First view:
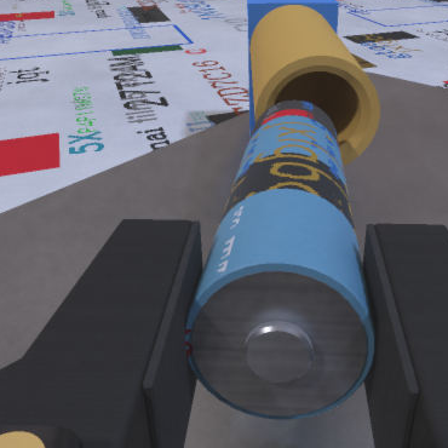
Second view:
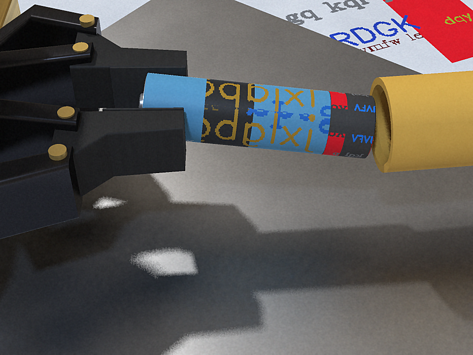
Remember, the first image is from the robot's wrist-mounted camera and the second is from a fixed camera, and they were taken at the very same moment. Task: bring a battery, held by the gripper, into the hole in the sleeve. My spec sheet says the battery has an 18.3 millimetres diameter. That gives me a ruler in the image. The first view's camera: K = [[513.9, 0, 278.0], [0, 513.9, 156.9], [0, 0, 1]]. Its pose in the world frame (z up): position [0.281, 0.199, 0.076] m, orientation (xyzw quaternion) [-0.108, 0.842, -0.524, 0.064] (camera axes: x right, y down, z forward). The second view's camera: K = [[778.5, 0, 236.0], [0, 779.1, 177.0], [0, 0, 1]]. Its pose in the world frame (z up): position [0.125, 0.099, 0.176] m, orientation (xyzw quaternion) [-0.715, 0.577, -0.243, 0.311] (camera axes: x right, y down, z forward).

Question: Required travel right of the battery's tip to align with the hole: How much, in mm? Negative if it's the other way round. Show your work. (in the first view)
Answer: Tip at [294, 141], hole at [318, 117]
Gap along the axis ≈ 1.6 mm
Pushed straight in, it lands at [293, 138]
Its miss has a component of 29.4 px left
Scale that way ≈ 4.67 px/mm
Offset = 29.4 / 4.67 = 6.3 mm
So: 6.3
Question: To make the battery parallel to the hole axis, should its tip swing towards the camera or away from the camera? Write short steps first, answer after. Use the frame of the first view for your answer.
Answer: Tip at [294, 141]
50 mm back along its center line: [284, 264]
If it were straight, that would be at [331, 305]
The difference has a component of 48.3 px towards the camera
At about 6.33 px/mm, that's 48.3 / 6.33 = 7.6 mm
Its tail end leans asin(7.6 / 50) = 9° that way, so its tip points away from the camera
So: Towards
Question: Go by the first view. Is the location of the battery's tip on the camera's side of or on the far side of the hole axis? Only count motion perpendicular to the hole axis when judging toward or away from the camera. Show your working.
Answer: The first view: tip at [294, 141], hole at [318, 117]
The second view: tip at [368, 127], hole at [380, 125]
Let g be the gap along the axis, d the offset away from the first view's camera, and s the offset to the right in the first view
s ≈ -6.3 mm
In the first view it looks 3.1 mm out along the axis: 0.4 g + 0.92 d + 0.07 s = 3.1
In the second view it looks 3.3 mm out along the axis: 0.97 g + 0.1 d - 0.23 s = 3.3
Solving: g = 1.6 mm, d = 3.2 mm
So: Far side
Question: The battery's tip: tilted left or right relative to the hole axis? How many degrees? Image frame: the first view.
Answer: Right, 4°
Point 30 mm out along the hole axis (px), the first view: [343, 187]
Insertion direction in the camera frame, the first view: [-0.07, -0.44, 0.89]
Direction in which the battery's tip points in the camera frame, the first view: [0.05, -0.33, 0.94]
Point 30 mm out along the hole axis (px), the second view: [274, 133]
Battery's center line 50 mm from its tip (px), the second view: [196, 110]
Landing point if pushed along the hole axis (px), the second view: [374, 126]
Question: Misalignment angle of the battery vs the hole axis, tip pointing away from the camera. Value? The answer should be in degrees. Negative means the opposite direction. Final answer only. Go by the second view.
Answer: -1
